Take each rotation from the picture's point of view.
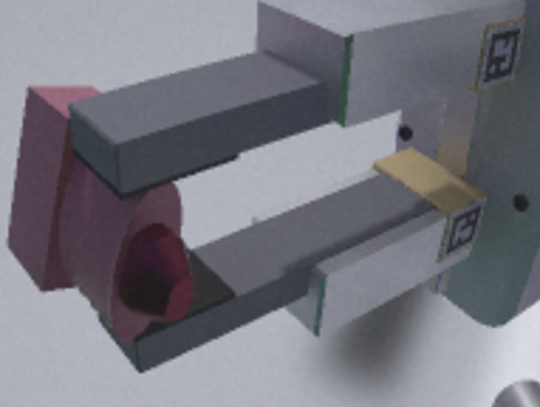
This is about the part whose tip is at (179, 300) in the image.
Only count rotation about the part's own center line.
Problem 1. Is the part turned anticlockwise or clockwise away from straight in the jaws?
clockwise
